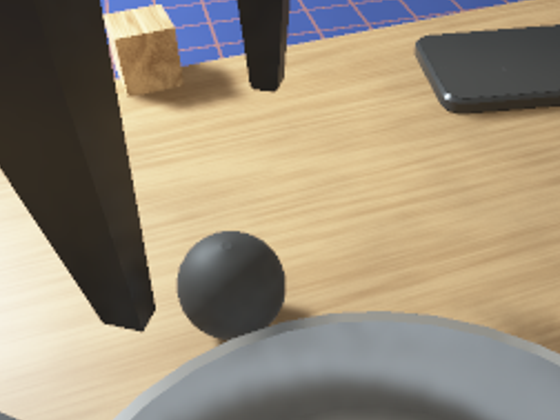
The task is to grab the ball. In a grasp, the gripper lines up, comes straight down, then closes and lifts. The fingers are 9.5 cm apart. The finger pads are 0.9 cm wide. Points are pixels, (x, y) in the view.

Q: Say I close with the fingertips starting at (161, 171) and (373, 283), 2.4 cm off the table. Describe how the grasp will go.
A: The fingers miss it, and close on air.
